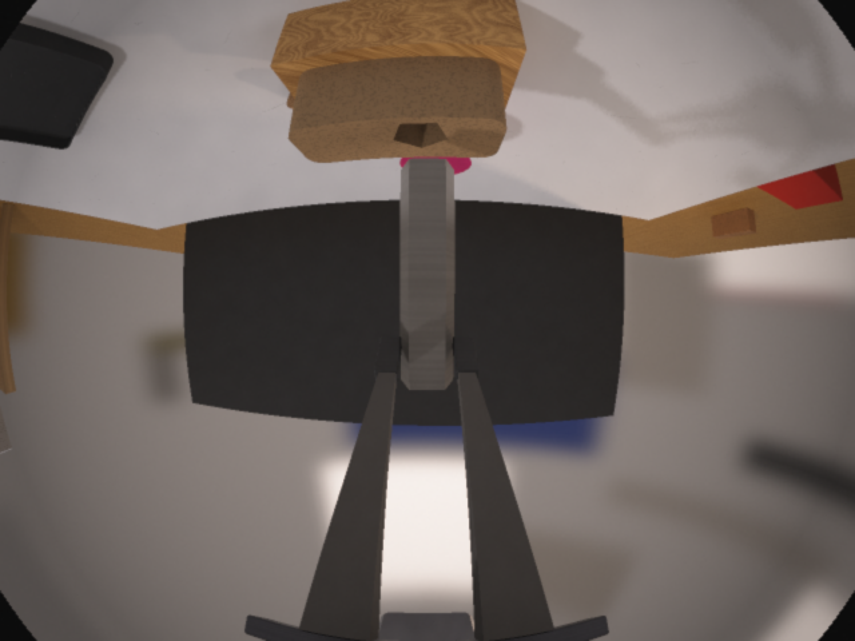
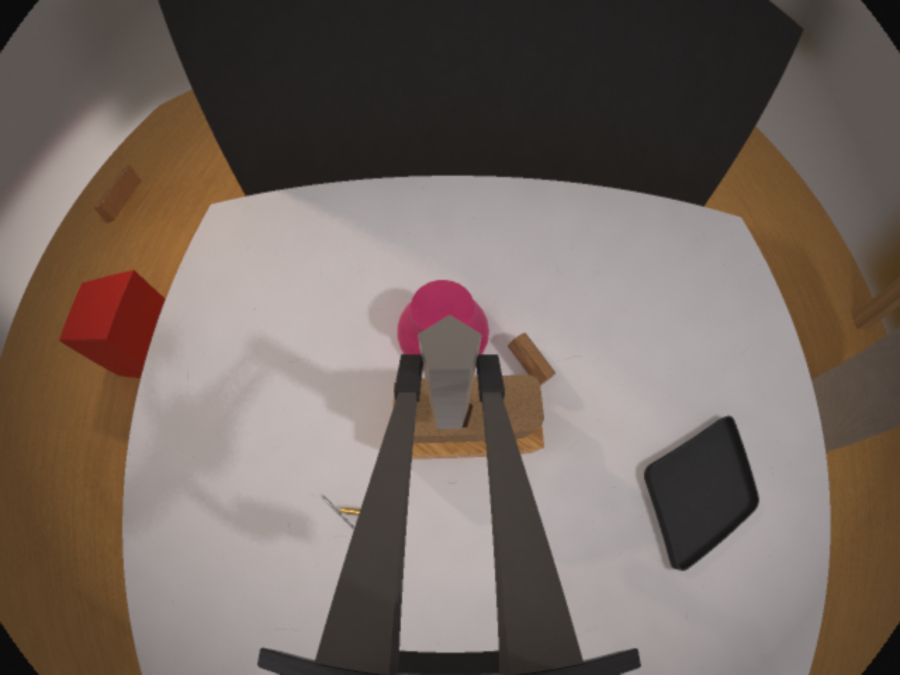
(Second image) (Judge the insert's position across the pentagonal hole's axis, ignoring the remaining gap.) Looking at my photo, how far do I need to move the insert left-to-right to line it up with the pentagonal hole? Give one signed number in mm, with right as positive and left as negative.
+3.9 mm
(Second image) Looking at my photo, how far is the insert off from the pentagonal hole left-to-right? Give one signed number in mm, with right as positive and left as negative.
-3.9 mm
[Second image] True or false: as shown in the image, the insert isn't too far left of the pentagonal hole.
False
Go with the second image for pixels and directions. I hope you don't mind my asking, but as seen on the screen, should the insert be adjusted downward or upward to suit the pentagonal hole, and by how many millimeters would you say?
Upward, 5.7 mm
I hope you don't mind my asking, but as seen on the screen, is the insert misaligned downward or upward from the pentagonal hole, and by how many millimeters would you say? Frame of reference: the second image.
Downward, 5.7 mm
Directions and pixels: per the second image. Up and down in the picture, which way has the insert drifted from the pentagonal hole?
Down
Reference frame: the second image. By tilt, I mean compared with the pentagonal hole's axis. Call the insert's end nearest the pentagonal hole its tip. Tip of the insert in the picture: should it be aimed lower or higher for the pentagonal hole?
higher
